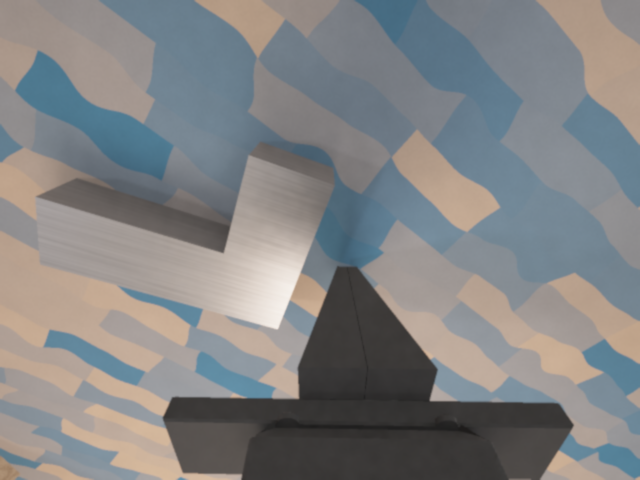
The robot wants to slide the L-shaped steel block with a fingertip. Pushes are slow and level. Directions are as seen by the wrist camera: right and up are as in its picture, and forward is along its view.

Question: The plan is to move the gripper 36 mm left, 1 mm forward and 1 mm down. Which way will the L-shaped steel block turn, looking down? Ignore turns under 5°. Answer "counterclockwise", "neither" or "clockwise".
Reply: clockwise

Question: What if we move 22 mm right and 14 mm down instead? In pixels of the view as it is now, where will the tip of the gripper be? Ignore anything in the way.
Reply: [398, 311]
